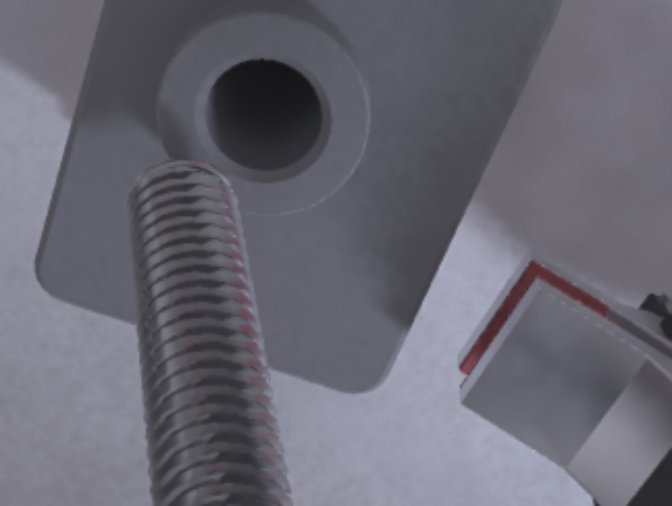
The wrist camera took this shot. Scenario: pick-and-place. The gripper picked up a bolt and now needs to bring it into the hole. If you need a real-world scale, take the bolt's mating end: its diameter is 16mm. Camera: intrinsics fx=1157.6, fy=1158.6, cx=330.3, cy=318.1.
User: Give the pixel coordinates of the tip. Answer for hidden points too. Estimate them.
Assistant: x=181, y=199
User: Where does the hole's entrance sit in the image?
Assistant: x=262, y=119
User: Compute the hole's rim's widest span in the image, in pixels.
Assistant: 119 px
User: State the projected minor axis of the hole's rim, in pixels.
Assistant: 111 px
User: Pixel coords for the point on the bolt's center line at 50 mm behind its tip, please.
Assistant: x=217, y=464
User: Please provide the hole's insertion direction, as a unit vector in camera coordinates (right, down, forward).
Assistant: [0.03, -0.50, 0.87]
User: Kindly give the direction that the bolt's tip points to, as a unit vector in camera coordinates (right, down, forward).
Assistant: [-0.17, -0.68, 0.71]
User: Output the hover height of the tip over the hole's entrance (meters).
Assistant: 0.0065 m
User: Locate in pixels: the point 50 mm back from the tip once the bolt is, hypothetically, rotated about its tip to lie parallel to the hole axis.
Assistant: x=117, y=389
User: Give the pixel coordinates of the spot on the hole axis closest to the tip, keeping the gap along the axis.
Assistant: x=259, y=135
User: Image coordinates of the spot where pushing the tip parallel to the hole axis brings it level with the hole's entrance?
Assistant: x=187, y=182
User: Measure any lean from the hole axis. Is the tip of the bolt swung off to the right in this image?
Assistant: No.
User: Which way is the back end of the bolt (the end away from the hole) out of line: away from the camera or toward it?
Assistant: Away from the camera
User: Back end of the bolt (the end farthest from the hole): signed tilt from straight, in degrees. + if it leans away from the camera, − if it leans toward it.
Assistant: 10°
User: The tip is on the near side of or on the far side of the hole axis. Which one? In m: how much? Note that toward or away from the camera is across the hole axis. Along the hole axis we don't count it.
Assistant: Far side, 0.0130 m
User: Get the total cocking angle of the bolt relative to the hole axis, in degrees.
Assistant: 18°
